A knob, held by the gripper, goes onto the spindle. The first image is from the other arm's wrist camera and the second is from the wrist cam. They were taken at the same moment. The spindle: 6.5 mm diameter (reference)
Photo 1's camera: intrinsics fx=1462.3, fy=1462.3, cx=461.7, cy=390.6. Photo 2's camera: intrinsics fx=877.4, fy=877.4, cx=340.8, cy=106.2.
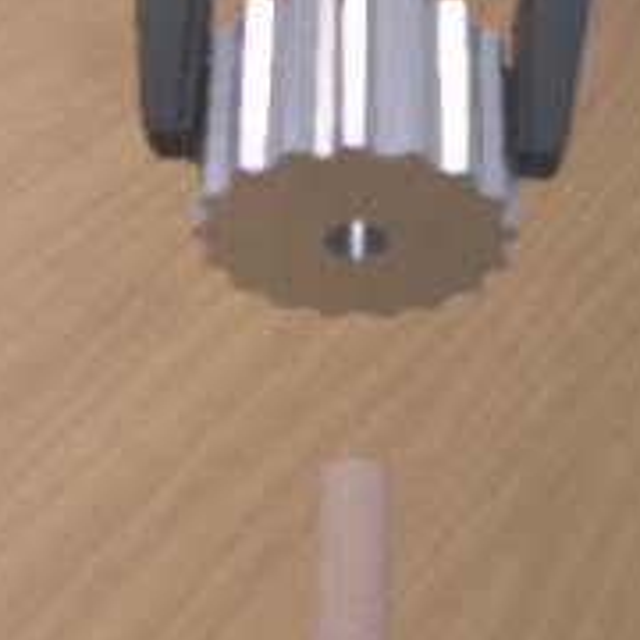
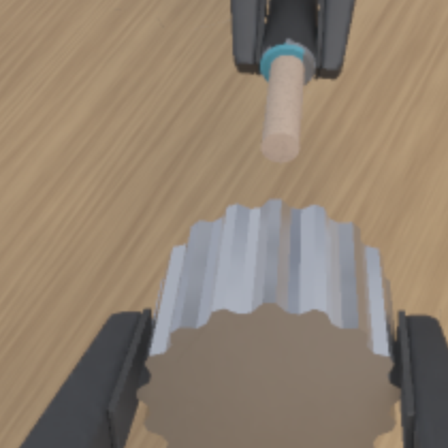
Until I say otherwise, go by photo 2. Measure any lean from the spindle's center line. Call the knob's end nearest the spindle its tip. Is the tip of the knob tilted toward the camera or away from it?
away
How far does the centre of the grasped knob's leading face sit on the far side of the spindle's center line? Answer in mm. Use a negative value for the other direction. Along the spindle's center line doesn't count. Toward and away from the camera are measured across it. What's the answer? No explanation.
2.9
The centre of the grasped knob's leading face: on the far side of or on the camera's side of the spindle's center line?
far side
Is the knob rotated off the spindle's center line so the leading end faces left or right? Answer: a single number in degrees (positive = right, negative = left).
-1
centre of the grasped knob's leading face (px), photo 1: (356, 240)
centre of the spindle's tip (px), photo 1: (356, 477)
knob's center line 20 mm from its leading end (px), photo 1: (358, 81)
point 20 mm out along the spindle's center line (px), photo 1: (364, 294)
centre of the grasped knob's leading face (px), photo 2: (276, 291)
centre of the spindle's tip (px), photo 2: (280, 148)
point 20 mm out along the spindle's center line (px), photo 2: (272, 232)
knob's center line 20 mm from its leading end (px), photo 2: (270, 401)
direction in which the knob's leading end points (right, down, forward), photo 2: [-0.03, -0.50, 0.87]
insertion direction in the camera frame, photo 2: [0.00, -0.59, 0.80]
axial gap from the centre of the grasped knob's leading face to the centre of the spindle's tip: 28.9 mm
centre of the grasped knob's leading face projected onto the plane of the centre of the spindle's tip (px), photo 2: (287, 161)
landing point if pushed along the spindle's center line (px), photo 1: (343, 493)
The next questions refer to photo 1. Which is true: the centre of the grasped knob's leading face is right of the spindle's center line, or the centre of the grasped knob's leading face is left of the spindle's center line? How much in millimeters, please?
left, 1.0 mm
